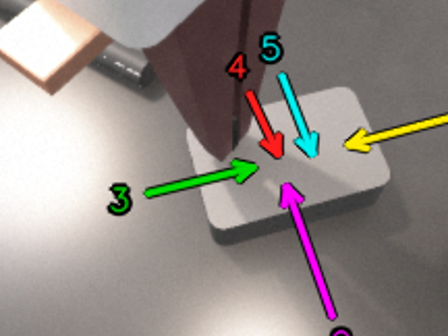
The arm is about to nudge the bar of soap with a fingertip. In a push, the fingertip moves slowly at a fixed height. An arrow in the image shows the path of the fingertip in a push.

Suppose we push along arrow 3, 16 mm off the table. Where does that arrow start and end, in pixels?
From (147, 193) to (252, 167)

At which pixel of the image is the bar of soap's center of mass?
(284, 164)

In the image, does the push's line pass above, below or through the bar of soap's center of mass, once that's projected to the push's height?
Through it

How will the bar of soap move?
It slides along with almost no turn.
